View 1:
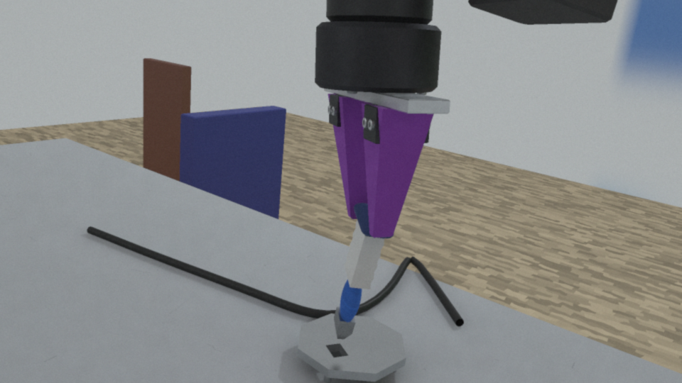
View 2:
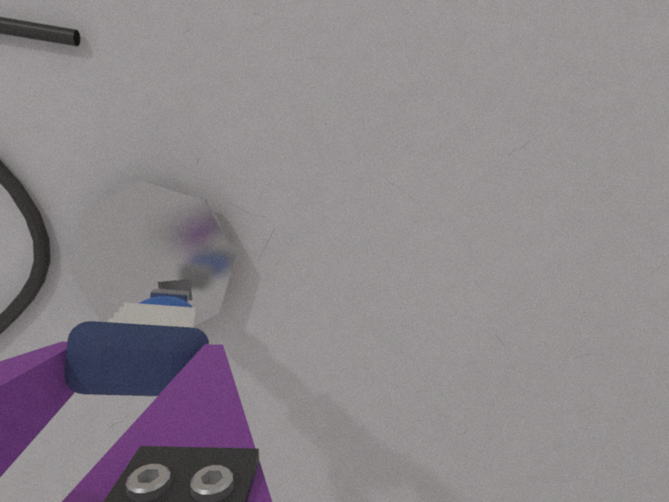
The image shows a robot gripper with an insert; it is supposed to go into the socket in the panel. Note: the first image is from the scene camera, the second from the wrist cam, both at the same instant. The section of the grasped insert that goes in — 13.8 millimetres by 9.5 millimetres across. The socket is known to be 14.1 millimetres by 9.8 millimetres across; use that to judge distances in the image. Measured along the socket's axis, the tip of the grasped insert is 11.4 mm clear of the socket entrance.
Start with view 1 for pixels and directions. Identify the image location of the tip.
(339, 335)

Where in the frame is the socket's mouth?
(336, 350)

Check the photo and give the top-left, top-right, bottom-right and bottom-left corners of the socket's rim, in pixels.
(325, 345), (339, 343), (348, 355), (333, 357)

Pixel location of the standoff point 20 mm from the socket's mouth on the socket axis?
(340, 321)

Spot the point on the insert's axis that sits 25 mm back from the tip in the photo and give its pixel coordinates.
(349, 302)

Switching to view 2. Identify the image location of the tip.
(172, 297)

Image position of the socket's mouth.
(175, 291)

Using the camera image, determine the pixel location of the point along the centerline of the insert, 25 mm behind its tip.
(165, 310)

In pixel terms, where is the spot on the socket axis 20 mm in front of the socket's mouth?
(161, 304)

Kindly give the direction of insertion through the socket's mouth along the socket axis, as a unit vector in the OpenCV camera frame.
[-0.07, -0.18, 0.98]

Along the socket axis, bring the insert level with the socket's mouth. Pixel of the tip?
(179, 290)

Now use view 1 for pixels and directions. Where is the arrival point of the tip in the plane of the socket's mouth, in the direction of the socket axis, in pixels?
(338, 352)

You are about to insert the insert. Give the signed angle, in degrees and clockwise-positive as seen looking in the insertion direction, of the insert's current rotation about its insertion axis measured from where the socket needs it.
+13°

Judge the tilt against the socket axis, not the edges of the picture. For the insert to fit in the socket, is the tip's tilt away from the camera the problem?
Yes

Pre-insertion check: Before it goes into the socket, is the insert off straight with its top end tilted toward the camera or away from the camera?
Its top end is tilted 7° toward the camera.

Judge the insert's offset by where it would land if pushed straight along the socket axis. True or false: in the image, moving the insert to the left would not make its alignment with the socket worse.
True

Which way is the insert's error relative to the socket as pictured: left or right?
Right

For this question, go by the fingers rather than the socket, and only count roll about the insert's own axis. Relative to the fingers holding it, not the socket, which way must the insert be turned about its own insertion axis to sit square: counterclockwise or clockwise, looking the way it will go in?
Counterclockwise

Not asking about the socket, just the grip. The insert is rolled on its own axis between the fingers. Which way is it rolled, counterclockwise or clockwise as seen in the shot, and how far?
Clockwise, 6°

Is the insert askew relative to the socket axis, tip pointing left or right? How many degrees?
8° left

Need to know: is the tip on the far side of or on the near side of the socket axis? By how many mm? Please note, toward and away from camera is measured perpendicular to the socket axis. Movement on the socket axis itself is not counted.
2 mm to the near side

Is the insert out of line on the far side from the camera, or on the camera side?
On the camera side, 2 mm.

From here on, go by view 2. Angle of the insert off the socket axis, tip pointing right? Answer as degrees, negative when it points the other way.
-10

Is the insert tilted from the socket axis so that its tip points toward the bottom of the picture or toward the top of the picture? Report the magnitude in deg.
5° down

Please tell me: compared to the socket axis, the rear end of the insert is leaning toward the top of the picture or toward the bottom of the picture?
up
